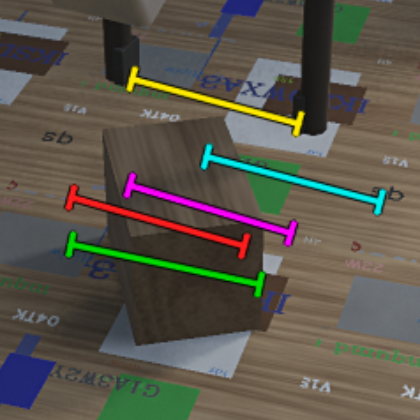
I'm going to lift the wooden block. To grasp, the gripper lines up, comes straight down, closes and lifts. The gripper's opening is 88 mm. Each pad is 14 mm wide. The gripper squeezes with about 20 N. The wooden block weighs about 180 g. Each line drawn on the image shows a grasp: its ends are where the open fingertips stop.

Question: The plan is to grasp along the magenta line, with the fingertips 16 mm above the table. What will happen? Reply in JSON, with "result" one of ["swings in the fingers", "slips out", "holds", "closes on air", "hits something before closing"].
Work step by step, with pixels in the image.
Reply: Open fingertips: (129, 185) and (290, 233)
Way in: clear.
The fingers overlap it by 46 mm from their tips.
They meet a corner or a slope.
That's too steep for friction to hold.
Answer: {"result": "slips out"}
